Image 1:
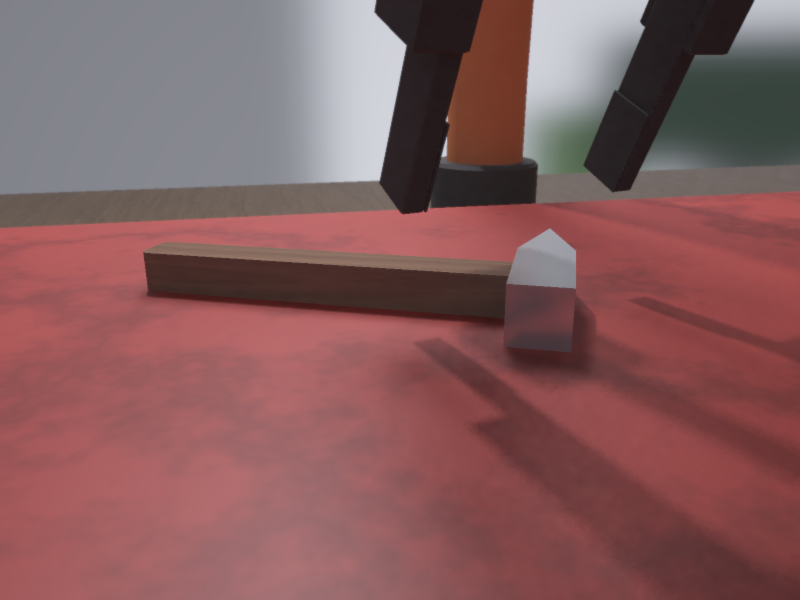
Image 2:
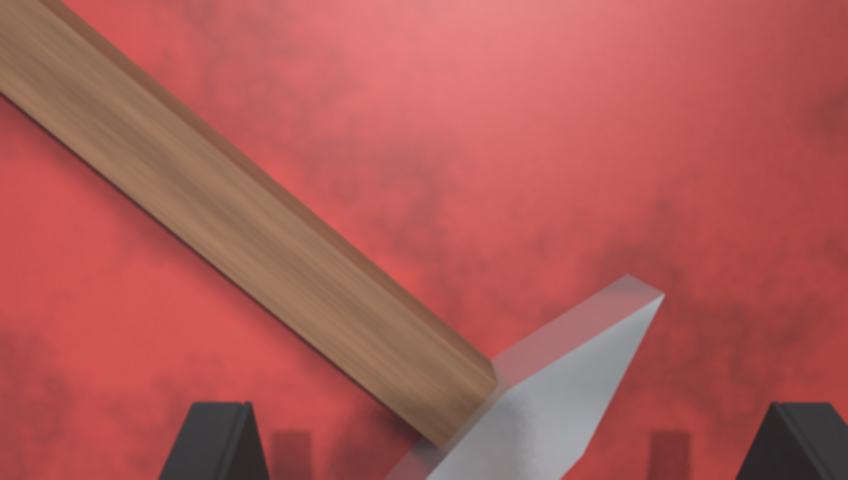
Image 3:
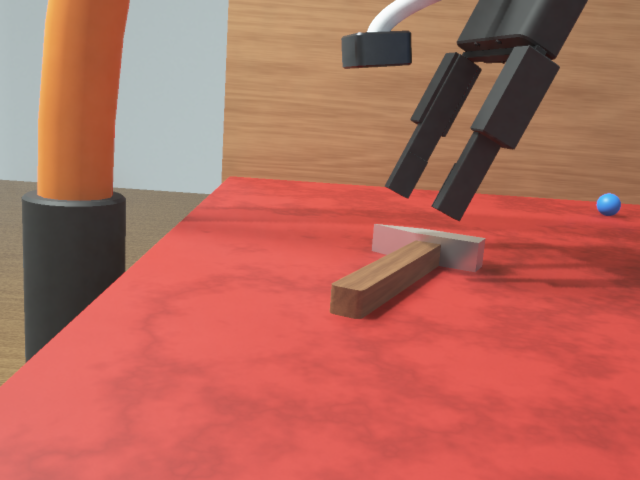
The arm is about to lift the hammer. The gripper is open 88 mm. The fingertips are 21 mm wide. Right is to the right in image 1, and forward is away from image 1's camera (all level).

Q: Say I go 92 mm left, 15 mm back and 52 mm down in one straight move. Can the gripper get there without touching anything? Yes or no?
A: No
